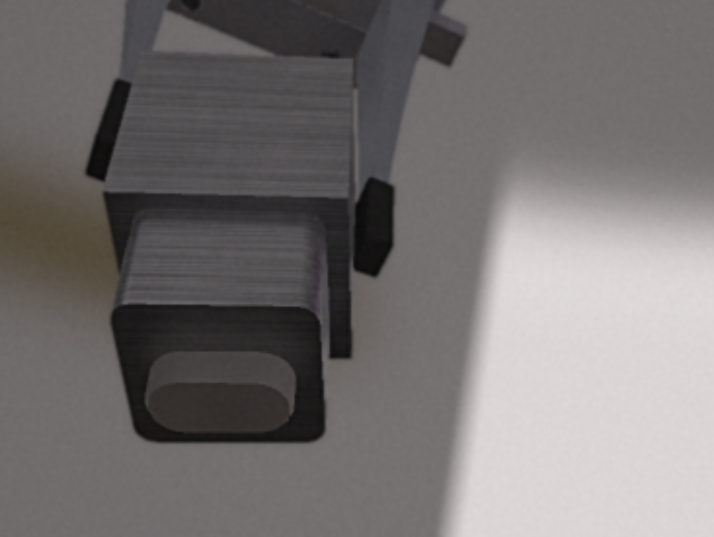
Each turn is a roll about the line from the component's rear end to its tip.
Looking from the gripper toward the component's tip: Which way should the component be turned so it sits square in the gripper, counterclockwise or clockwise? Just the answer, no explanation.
counterclockwise

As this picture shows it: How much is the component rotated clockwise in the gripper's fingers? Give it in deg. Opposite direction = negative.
-22

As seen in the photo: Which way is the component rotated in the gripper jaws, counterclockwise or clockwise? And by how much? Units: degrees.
counterclockwise, 22 deg

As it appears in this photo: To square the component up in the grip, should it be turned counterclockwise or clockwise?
clockwise
